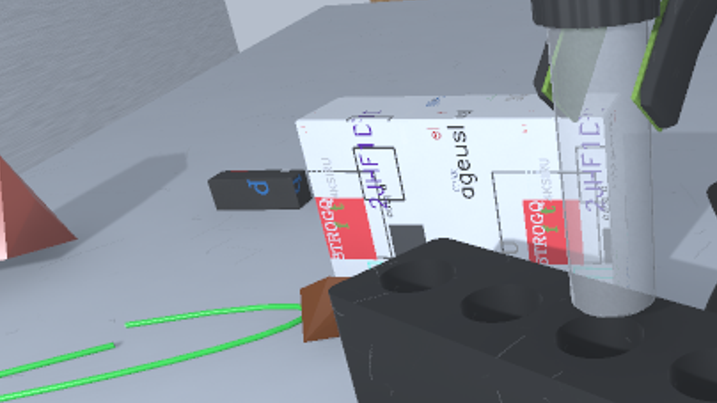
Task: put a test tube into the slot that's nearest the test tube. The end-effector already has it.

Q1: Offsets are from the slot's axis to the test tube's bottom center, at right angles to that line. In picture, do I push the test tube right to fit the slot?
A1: No
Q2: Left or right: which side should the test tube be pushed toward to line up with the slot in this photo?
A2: left
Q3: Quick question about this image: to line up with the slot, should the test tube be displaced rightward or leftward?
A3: It should be displaced leftward.
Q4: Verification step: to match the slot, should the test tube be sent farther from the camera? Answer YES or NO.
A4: NO
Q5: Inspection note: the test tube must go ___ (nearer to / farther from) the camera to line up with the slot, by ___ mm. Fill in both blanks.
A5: Nearer to, 5.7 mm
